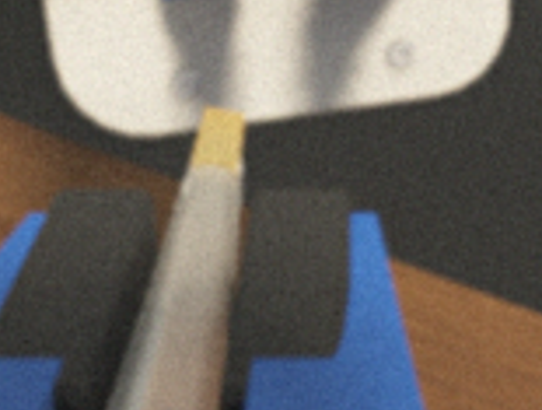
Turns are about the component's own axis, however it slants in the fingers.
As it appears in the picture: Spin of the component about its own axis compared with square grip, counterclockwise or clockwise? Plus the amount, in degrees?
clockwise, 9 deg
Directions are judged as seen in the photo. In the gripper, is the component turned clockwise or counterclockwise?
clockwise
